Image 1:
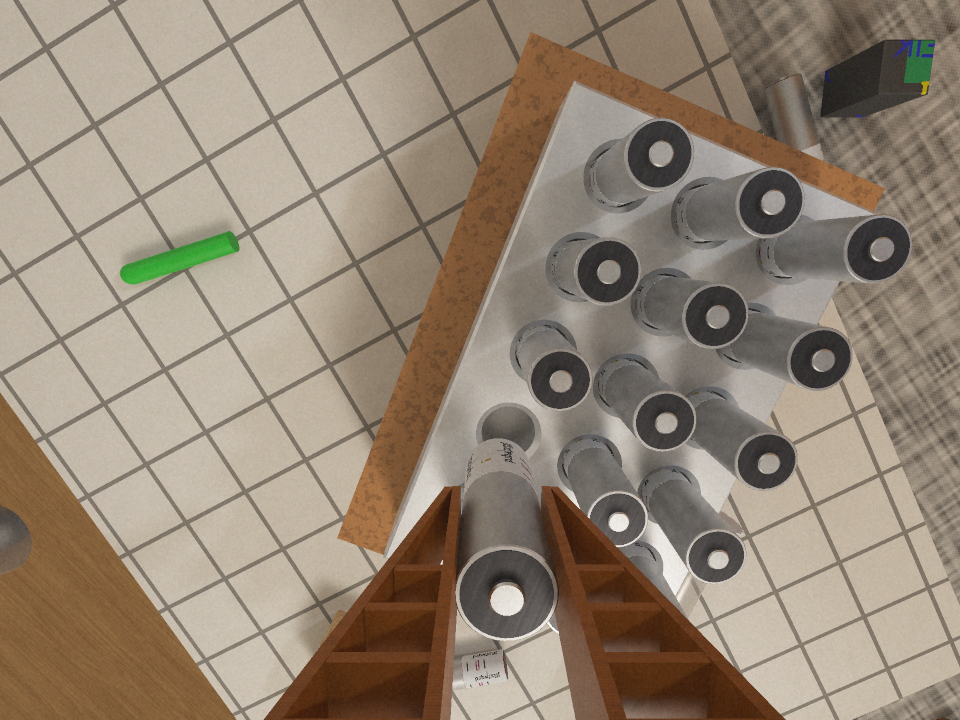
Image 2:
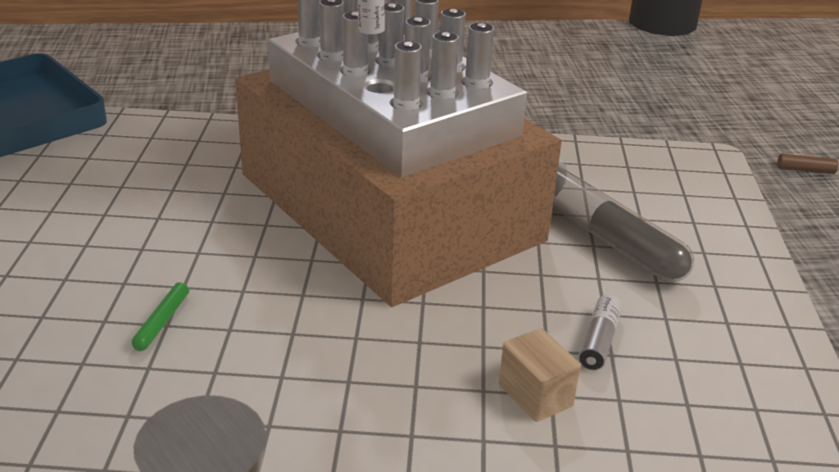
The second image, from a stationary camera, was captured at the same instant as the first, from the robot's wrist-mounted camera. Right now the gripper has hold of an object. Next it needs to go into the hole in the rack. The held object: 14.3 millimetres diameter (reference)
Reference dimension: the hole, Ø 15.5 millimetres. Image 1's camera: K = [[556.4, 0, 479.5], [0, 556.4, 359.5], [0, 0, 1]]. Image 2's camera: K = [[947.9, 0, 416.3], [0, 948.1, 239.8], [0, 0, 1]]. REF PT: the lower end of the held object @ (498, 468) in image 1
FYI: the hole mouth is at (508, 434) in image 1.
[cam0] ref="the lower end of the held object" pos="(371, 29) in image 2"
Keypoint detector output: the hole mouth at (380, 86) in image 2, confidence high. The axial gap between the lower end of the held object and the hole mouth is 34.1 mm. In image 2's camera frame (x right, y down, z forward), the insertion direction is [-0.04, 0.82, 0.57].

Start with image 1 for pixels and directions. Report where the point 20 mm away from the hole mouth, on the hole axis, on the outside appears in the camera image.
(512, 459)
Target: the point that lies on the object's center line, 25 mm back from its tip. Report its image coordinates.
(501, 516)
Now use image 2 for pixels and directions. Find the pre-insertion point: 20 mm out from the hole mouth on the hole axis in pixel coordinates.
(380, 53)
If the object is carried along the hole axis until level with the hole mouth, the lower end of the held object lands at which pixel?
(371, 87)
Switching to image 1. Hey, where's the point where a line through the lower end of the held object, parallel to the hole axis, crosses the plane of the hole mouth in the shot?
(494, 422)
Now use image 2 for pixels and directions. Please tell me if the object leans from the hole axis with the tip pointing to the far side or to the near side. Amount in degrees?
1 degree to the near side
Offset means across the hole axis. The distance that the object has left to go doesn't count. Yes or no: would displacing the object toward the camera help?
No
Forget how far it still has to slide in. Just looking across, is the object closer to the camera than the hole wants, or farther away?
closer
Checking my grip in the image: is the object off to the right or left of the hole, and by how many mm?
Left, 5.1 mm
